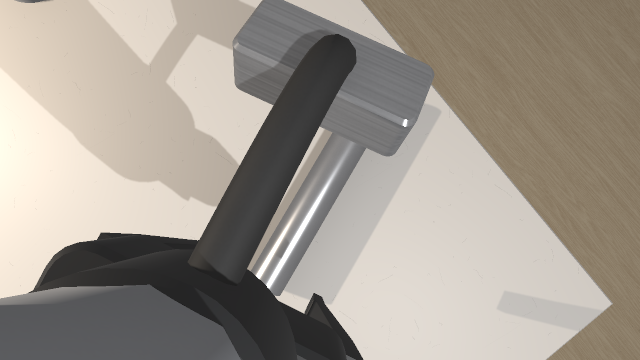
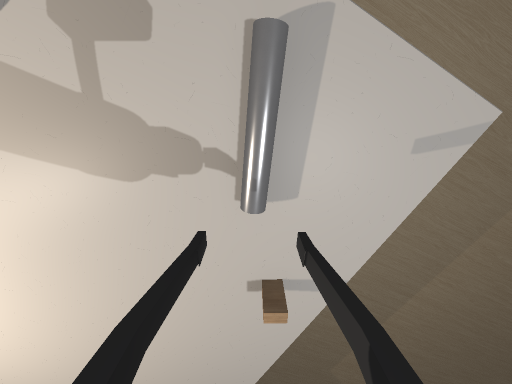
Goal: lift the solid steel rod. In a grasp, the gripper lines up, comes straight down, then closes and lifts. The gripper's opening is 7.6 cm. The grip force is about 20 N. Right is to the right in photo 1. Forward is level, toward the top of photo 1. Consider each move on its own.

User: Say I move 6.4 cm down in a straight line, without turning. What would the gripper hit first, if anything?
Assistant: Nothing

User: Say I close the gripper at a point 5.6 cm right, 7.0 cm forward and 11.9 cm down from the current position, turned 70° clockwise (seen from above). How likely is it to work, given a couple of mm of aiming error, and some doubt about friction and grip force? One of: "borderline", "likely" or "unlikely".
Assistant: unlikely

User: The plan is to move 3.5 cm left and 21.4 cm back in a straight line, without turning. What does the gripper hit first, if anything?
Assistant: Nothing
